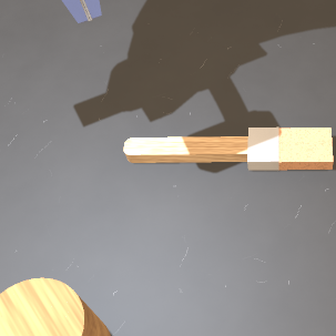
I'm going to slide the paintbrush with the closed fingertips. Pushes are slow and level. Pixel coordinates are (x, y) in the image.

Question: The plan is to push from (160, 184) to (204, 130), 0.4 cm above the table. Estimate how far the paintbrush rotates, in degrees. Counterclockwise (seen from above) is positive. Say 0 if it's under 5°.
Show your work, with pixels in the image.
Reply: In the image, it goes mostly up.
The center of mass is at (243, 149).
The push's line passes left of the center of mass.
Pushing up, left of the center of mass, turns it clockwise.
Answer: -30
